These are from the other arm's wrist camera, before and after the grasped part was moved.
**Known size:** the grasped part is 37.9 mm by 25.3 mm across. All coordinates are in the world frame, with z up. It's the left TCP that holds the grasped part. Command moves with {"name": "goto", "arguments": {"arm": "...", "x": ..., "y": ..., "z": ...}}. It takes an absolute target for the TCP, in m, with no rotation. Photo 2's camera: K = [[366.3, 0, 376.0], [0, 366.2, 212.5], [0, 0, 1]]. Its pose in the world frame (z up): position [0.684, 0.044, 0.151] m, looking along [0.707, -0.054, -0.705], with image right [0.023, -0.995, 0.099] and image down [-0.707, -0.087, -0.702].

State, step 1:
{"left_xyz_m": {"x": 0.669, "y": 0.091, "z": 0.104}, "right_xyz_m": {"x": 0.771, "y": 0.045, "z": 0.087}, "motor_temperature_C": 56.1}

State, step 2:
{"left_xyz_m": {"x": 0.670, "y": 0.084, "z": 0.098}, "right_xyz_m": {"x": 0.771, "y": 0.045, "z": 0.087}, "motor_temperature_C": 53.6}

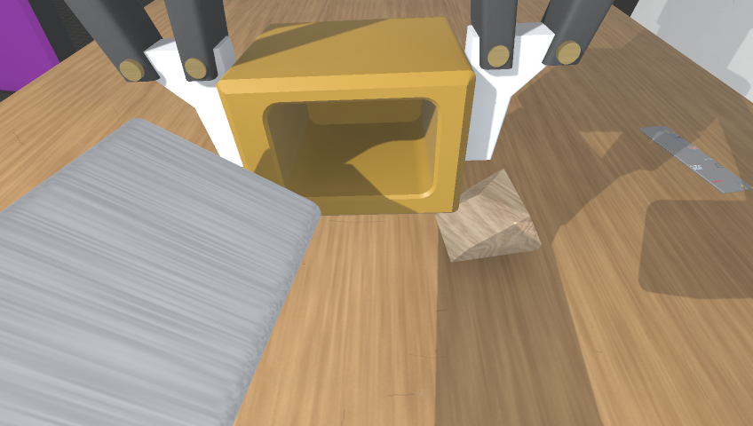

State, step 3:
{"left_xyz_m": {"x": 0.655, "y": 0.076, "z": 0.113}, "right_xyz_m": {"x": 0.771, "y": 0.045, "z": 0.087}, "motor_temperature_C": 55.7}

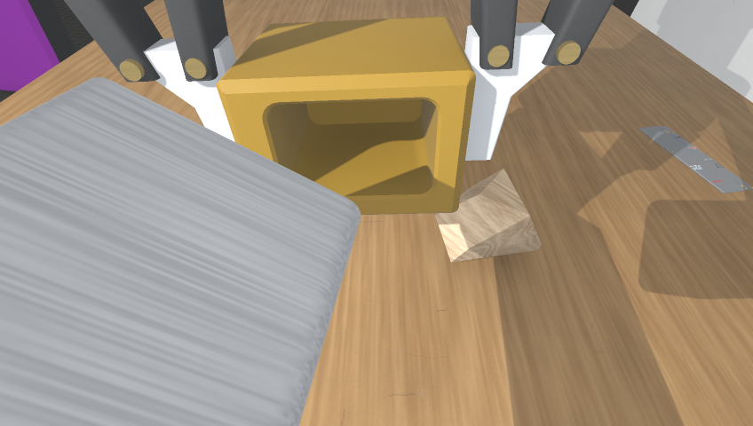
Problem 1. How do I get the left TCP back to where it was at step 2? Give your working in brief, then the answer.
Now at {"x": 0.655, "y": 0.076, "z": 0.113}
Move by {"x": 0.015, "y": 0.008, "z": -0.015}
x: 0.655 + 0.015 = 0.670
y: 0.076 + 0.008 = 0.084
z: 0.113 - 0.015 = 0.098
Answer: {"name": "goto", "arguments": {"arm": "left", "x": 0.670, "y": 0.084, "z": 0.098}}

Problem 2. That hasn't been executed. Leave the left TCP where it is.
{"name": "goto", "arguments": {"arm": "left", "x": 0.655, "y": 0.076, "z": 0.113}}
